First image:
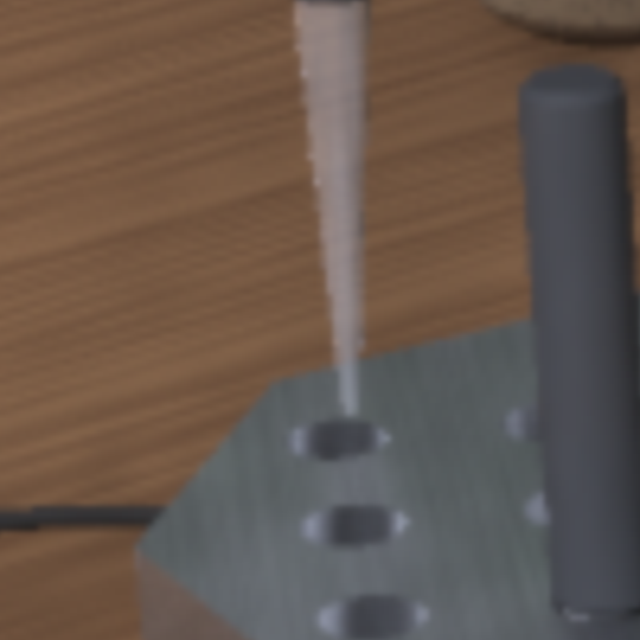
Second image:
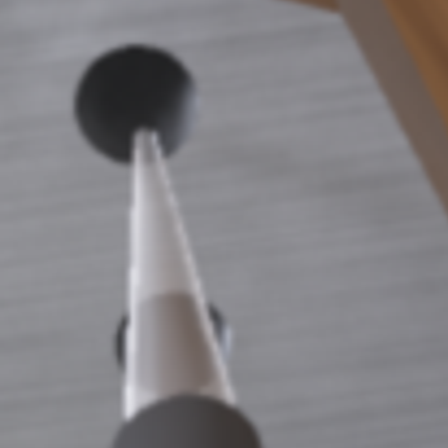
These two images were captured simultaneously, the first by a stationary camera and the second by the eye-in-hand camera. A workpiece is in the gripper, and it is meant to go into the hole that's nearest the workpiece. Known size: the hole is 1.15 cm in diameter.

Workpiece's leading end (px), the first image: (350, 412)
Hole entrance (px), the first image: (335, 439)
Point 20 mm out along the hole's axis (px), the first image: (323, 277)
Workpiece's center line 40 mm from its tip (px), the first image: (335, 82)
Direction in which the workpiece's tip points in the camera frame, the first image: [0.08, 0.96, 0.28]
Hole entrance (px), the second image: (137, 106)
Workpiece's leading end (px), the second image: (145, 138)
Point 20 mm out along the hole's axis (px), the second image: (146, 202)
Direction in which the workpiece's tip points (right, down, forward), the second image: [-0.10, -0.65, 0.75]
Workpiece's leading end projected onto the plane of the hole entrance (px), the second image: (144, 125)
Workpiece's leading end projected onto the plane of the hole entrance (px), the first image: (352, 436)
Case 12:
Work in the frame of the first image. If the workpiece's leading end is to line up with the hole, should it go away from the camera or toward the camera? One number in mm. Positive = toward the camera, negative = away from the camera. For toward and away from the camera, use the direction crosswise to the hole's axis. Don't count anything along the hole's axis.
0.5
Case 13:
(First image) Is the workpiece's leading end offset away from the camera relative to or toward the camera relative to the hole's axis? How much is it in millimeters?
Away, 0.5 mm
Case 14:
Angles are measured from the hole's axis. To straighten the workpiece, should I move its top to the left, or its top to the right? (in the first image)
Top to the left
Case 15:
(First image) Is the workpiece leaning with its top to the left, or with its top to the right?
Top to the right
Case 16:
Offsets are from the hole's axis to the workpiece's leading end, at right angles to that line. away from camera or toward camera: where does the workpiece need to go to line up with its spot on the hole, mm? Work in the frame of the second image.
toward camera, 1.8 mm
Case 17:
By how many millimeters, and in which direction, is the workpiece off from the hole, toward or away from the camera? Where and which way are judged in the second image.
1.8 mm away from the camera
